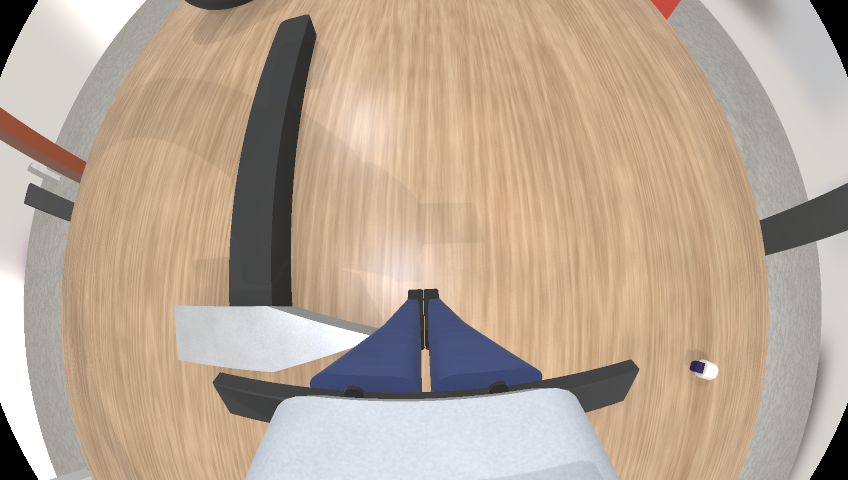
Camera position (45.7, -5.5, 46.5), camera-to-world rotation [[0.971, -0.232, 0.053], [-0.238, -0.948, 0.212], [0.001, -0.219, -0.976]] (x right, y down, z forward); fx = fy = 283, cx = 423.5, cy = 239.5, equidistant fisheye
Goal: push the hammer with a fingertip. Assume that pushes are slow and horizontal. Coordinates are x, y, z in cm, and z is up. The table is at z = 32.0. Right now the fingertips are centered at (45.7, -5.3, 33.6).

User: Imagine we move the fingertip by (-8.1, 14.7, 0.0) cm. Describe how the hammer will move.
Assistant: It slides, and turns counterclockwise by about 15° (seen from above).
